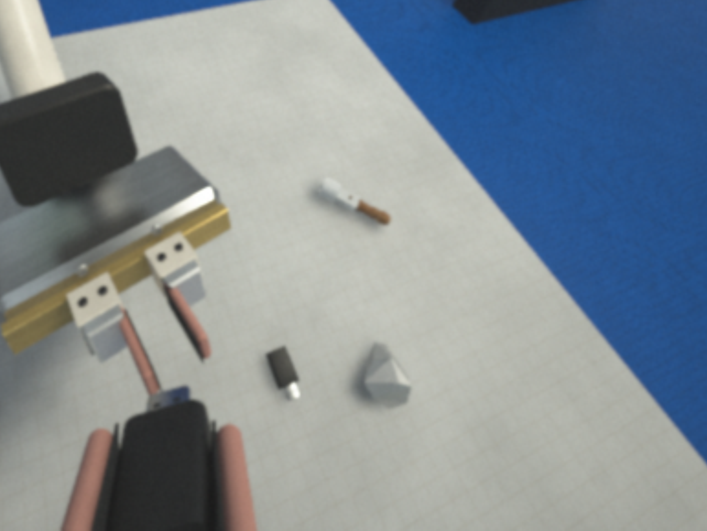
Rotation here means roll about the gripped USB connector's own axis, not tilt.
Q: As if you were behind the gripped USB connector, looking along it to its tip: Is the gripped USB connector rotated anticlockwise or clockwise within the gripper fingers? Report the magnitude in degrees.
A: 14° anticlockwise
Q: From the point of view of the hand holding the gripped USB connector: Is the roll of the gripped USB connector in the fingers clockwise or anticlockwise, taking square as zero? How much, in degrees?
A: 14° anticlockwise
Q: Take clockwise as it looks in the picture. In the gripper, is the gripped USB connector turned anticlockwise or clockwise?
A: Anticlockwise
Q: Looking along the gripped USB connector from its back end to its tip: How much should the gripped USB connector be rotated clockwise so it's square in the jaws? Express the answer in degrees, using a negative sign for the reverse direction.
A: 14
